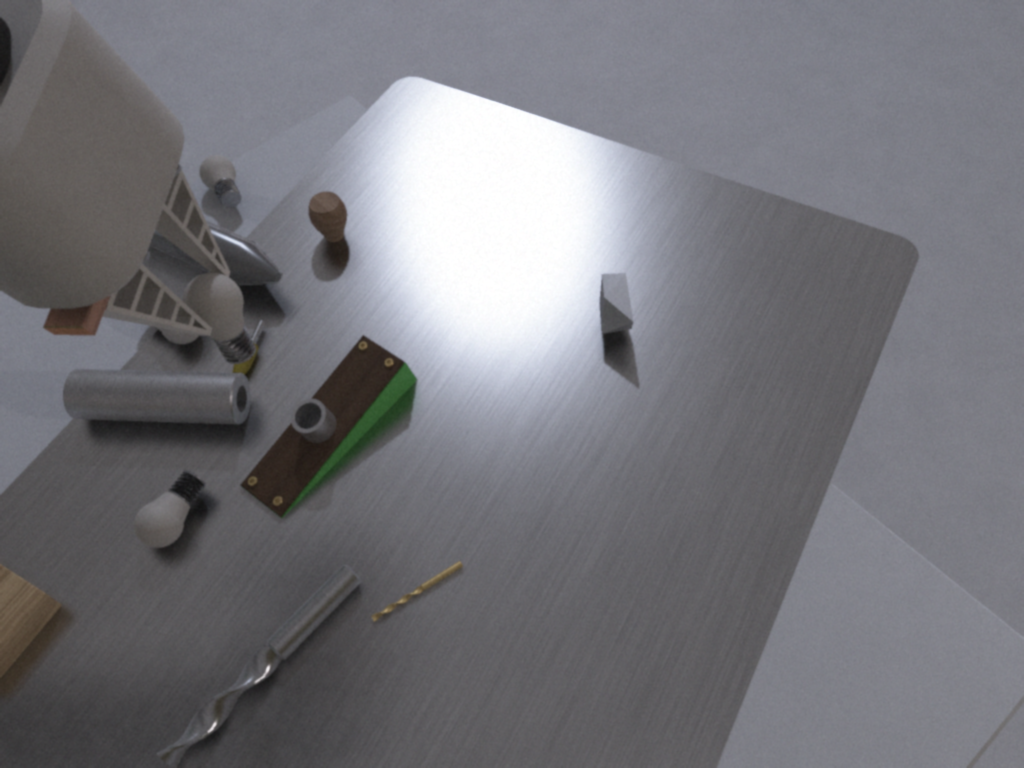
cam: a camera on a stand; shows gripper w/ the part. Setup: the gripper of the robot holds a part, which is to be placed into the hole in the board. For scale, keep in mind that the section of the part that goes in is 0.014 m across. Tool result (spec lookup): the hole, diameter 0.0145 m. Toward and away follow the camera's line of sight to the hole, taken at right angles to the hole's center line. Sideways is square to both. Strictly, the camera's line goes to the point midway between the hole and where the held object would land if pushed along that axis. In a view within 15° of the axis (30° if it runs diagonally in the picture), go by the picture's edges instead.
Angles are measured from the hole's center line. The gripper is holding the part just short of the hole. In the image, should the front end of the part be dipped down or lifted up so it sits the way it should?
up
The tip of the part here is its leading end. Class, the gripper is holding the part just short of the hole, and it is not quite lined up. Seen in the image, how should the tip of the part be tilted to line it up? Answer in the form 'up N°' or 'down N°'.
up 15°
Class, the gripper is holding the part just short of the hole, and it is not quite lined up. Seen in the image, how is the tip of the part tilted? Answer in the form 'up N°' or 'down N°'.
down 15°
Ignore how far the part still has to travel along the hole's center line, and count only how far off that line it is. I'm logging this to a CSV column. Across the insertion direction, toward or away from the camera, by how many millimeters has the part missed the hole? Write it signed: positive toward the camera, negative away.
6
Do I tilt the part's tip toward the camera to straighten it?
No.
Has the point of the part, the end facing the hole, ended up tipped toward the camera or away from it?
Toward the camera
